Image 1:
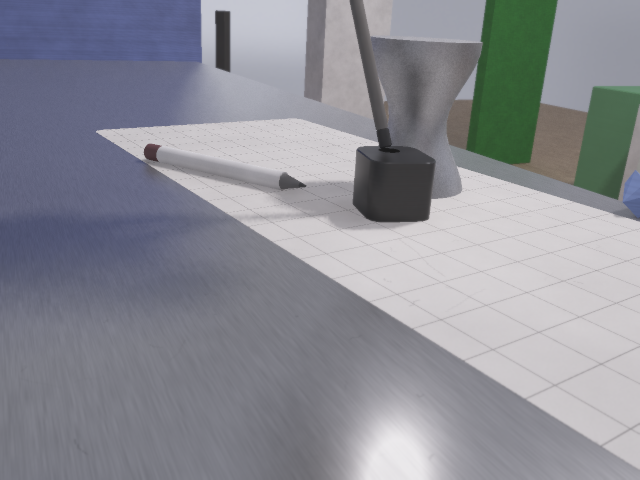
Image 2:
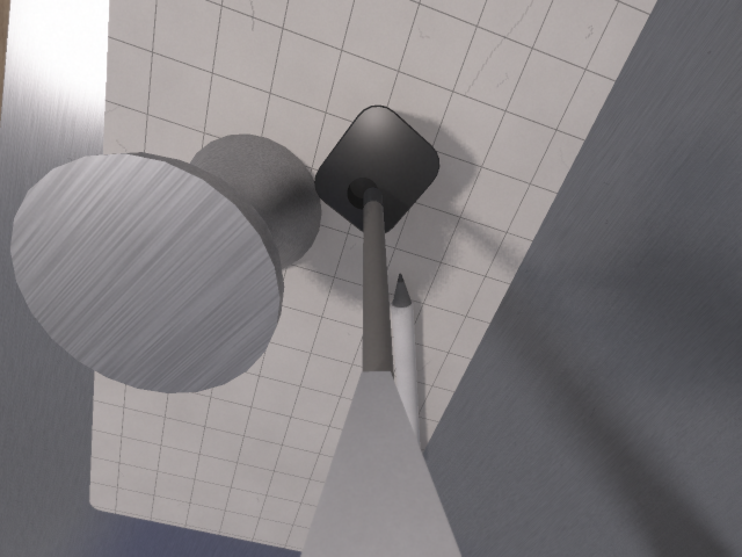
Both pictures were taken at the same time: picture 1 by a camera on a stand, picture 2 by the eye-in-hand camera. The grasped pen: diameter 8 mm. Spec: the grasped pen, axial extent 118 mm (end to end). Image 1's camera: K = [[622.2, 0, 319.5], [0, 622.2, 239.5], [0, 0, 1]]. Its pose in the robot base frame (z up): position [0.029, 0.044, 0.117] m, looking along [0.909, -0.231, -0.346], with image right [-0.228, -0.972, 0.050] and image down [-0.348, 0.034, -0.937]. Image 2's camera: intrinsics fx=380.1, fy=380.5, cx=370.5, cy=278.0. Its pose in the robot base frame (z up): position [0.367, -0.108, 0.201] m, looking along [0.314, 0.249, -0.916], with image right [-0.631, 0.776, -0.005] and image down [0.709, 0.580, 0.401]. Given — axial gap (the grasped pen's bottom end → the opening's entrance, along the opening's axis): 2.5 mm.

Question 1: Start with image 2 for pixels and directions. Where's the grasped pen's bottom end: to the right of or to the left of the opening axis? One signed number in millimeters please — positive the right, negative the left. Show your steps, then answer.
Leading end at (372, 194), opening at (363, 193)
Gap along the axis ≈ 2.5 mm
Pushed straight in, it lands at (372, 193)
Its miss has a component of 9.8 px to the right
Scale that way ≈ 2.32 px/mm
Offset = 9.8 / 2.32 = 4.2 mm
=> 4.2
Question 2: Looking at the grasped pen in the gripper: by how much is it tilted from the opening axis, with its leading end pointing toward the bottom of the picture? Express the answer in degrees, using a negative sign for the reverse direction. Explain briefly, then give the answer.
Leading end at (372, 194)
50 mm back along its center line: (375, 273)
If it were straight, that would be at (372, 227)
The difference has a component of 48.1 px toward the bottom of the picture
At about 2.99 px/mm, that's 48.1 / 2.99 = 16.1 mm
Its rear end leans asin(16.1 / 50) = 19° that way, so its leading end points toward the top of the picture
=> -19
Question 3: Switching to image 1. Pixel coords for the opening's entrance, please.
(389, 150)
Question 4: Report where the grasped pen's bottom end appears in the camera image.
(386, 147)
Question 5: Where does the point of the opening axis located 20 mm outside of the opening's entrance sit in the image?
(392, 118)
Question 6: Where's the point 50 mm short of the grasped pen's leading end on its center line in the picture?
(369, 66)
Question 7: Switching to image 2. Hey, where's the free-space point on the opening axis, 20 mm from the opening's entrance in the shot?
(361, 204)
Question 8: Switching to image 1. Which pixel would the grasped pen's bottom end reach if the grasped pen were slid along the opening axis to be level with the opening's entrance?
(385, 151)
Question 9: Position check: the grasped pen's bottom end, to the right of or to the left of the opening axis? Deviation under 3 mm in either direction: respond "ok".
ok
